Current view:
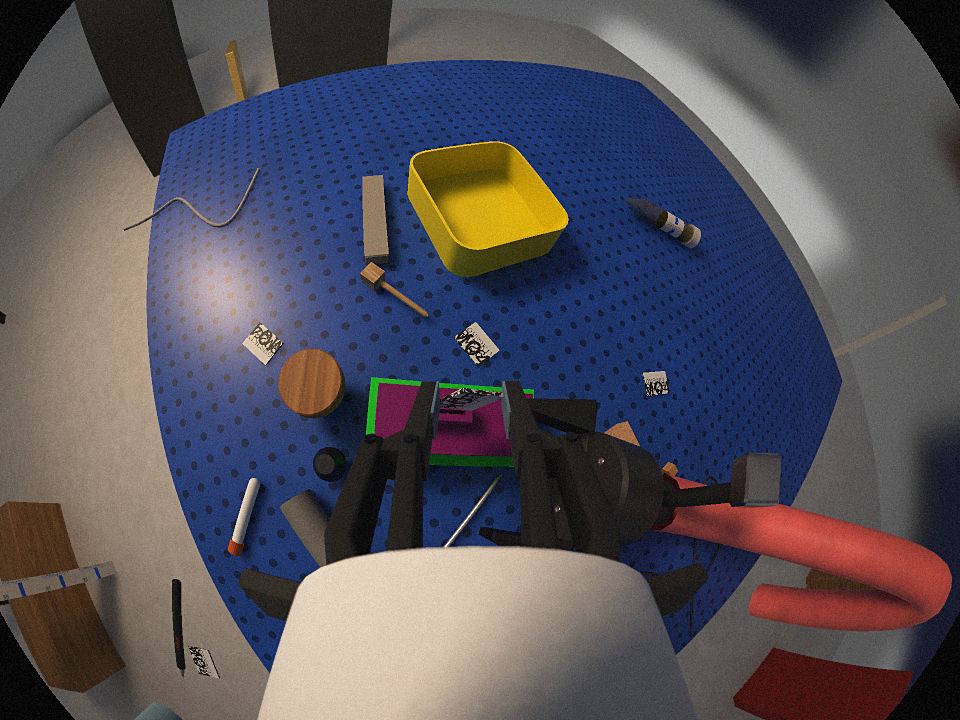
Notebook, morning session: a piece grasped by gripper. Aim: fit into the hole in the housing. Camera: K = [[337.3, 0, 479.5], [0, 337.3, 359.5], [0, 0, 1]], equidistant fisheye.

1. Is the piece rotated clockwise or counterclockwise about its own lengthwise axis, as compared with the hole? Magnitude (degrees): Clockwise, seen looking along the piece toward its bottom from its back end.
2 degrees counterclockwise
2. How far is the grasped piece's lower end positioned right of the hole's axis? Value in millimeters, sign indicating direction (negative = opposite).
1.8
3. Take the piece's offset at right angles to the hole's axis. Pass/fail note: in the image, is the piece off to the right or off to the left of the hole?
Off to the right
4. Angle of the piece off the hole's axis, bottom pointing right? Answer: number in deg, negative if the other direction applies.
-21
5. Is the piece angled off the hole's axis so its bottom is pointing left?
yes
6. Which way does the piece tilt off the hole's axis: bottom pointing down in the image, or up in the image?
down
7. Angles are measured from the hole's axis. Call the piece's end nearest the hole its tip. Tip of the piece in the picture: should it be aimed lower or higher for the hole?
higher
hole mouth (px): (445, 411)
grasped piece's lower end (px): (452, 406)
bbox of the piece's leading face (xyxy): [433, 402, 471, 410]
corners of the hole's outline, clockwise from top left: (425, 407), (465, 410), (465, 414), (425, 412)
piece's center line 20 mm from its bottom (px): (471, 398)
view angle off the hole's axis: 11 degrees
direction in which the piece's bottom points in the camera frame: [-0.55, 0.32, 0.77]
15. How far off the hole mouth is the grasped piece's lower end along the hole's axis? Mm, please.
Unclear from nearly end-on: probably 11 to 32 mm. A look from the side would help.
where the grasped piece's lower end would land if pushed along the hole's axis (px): (448, 411)
